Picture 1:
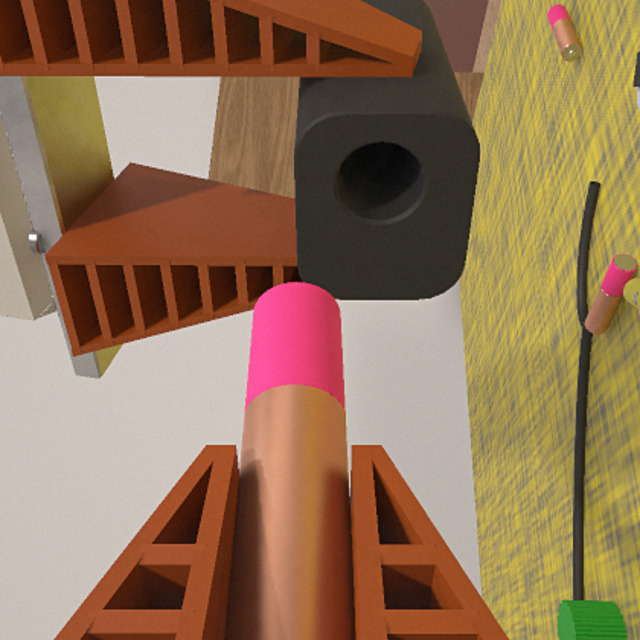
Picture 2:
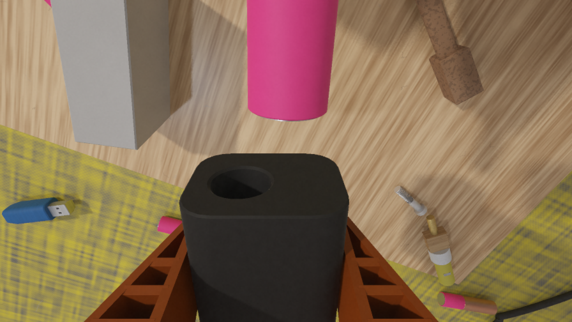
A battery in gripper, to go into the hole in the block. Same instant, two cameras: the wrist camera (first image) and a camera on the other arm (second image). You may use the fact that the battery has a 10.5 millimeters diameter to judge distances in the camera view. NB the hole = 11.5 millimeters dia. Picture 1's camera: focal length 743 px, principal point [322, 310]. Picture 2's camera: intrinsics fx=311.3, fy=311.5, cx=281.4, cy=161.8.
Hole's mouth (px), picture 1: [380, 184]
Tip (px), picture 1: [297, 314]
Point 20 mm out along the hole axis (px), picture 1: [390, 272]
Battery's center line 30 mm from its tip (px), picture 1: [292, 533]
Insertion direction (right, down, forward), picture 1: [0.00, -0.62, 0.79]
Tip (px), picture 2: [287, 110]
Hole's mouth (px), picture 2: [240, 180]
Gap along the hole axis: 16.8 mm
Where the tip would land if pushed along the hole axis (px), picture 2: [286, 214]
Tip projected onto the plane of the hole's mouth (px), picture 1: [300, 238]
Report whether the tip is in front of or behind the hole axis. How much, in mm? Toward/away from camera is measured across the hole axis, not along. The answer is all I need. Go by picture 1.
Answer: Behind, 8.1 mm
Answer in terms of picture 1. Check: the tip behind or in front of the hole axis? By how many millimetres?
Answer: Behind, 8.1 mm
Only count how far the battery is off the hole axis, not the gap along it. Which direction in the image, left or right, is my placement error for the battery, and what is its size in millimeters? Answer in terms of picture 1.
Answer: Left, 10.9 mm
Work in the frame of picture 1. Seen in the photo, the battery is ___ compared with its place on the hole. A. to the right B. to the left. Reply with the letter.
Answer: B
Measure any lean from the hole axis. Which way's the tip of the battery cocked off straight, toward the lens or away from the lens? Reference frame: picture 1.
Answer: Toward
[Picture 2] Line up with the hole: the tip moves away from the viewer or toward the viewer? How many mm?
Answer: Away, 11.2 mm
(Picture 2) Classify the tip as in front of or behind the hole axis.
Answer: In front
